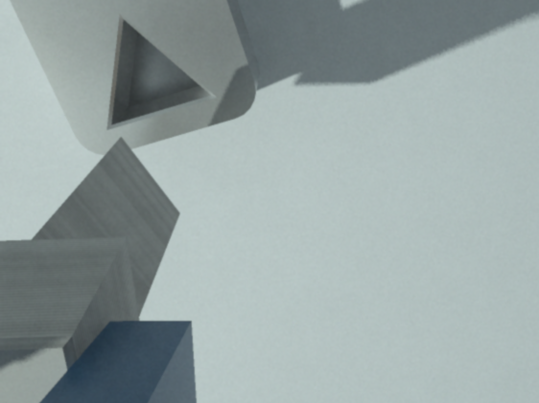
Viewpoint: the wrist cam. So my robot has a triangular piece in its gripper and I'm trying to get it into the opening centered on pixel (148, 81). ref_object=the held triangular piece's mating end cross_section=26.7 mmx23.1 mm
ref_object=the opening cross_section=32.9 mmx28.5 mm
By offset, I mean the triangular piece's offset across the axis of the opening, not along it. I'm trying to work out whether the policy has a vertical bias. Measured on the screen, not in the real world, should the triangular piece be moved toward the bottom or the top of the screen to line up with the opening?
Top
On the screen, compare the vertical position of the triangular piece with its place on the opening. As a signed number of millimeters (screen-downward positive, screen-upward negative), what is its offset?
+24 mm
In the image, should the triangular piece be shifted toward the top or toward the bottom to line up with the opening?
Toward the top
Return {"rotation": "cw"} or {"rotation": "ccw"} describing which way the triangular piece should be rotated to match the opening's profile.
{"rotation": "ccw"}
